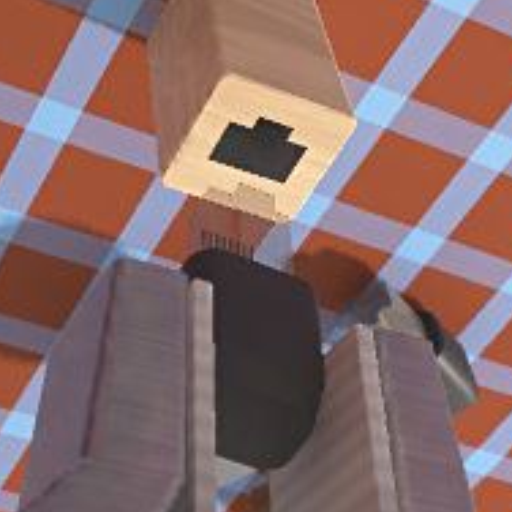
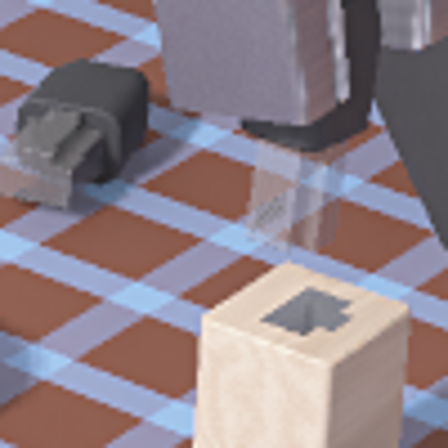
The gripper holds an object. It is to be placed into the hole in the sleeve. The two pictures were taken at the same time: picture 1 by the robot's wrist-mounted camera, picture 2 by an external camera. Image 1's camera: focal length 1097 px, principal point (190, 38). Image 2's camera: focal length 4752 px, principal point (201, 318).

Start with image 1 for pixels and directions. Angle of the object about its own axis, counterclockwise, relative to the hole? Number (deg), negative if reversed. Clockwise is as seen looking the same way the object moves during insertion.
1

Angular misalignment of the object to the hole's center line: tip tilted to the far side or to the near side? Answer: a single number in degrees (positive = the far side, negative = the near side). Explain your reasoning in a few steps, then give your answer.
Tip at (238, 218)
30 mm back along its center line: (241, 395)
If it were straight, that would be at (270, 405)
The difference has a component of 12.9 px to the near side
At about 6.07 px/mm, that's 12.9 / 6.07 = 2.1 mm
Its back end leans asin(2.1 / 30) = 4° that way, so its tip points to the far side
So: 4

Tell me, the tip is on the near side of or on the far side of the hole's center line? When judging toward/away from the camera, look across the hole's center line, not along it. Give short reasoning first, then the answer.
Image 1: tip at (238, 218), hole at (257, 153)
Image 2: tip at (289, 235), hole at (306, 311)
Let g be the gap along the axis, d the offset away from image 1's camera, and s the offset to the right in image 1
s ≈ -4.2 mm
In image 1 it looks 7.8 mm out along the axis: 0.64 g + 0.77 d + 0.02 s = 7.8
In image 2 it looks 9.8 mm out along the axis: 0.88 g - 0.04 d - 0.47 s = 9.8
Solving: g = 9.0 mm, d = 2.7 mm
So: Far side

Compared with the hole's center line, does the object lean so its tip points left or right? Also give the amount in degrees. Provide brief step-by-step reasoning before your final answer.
Tip at (238, 218)
30 mm back along its center line: (241, 395)
If it were straight, that would be at (270, 405)
The difference has a component of 26.7 px left
At about 9.25 px/mm, that's 26.7 / 9.25 = 2.9 mm
Its back end leans asin(2.9 / 30) = 6° that way, so its tip points right
So: Right, 6 degrees
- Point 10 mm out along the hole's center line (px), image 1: (267, 201)
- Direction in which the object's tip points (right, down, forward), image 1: [0.03, -0.50, 0.87]
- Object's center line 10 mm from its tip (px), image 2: (299, 164)
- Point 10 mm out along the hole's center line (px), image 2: (312, 243)
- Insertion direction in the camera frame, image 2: [-0.06, 0.88, 0.47]
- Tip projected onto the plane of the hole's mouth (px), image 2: (284, 295)
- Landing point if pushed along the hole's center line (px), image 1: (230, 173)

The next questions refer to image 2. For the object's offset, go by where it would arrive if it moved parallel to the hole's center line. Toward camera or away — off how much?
3.9 mm away from the camera.

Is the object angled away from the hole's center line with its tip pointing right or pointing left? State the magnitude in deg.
Left, 4 degrees

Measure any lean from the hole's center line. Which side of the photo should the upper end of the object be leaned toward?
The left.
